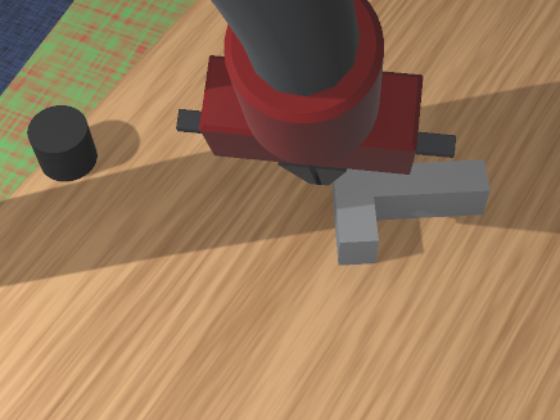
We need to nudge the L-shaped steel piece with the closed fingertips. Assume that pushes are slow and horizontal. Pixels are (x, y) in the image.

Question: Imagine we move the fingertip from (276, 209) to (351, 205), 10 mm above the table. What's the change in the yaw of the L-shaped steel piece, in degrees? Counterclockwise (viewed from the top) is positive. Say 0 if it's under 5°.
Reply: 0
